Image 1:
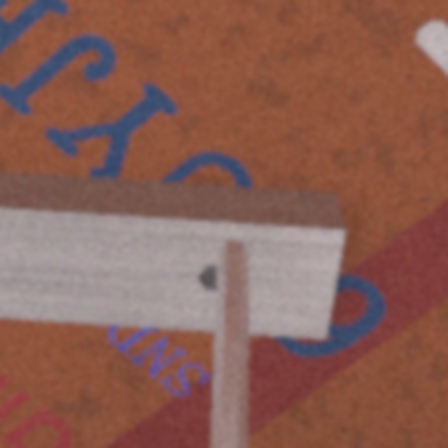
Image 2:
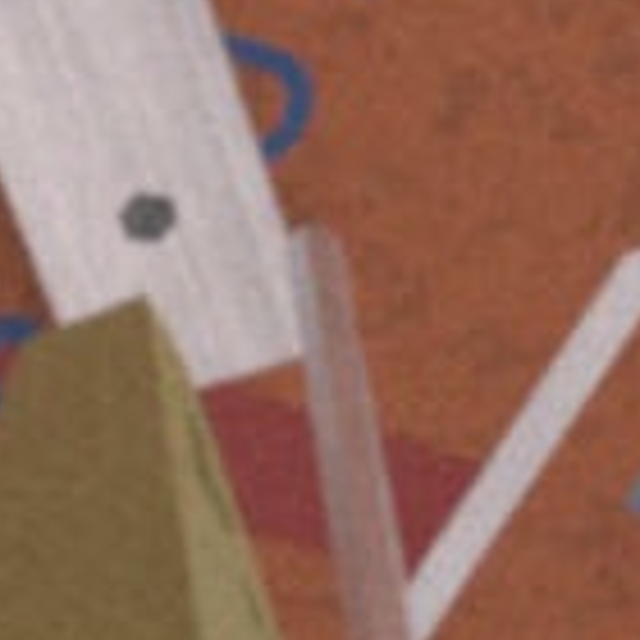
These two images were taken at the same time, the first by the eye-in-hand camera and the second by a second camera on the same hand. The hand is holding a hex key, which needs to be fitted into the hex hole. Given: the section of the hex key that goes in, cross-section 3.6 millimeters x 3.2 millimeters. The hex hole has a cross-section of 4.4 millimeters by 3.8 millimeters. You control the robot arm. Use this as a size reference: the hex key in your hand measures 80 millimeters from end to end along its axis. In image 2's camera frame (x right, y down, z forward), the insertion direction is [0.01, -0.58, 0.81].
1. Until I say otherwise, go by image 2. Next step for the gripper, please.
Tilt the hex key's back end 2.9° right and 5.4° away from the camera, pivoting on its tip. Roll it 5.6° clockwise, as seen from its back end. Move the hex key 10 mm left and 1 mm away from the camera. Then slide it straight in.
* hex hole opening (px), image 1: (215, 278)
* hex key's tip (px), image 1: (234, 250)
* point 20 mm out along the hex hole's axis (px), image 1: (229, 379)
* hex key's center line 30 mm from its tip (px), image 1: (229, 423)
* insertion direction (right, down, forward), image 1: [0.06, -0.50, 0.86]
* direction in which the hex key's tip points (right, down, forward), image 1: [0.16, -0.53, 0.84]
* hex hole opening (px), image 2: (148, 218)
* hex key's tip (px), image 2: (312, 246)
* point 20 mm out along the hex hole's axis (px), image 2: (182, 392)
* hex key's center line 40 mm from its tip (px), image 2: (377, 611)
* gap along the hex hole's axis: 9 mm
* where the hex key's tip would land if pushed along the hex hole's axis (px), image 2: (293, 176)
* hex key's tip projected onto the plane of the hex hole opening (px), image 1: (227, 210)
